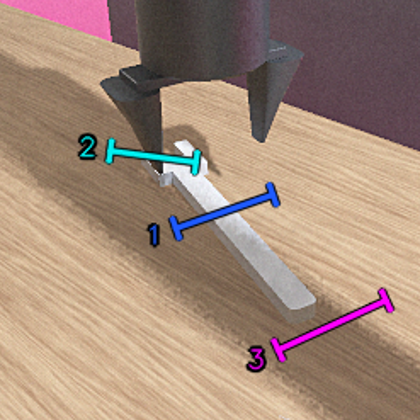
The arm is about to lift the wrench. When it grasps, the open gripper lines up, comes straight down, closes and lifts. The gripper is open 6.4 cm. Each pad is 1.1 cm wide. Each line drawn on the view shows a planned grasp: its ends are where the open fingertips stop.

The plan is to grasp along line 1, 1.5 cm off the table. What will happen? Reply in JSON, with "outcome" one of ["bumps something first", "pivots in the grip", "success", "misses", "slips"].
{"outcome": "misses"}
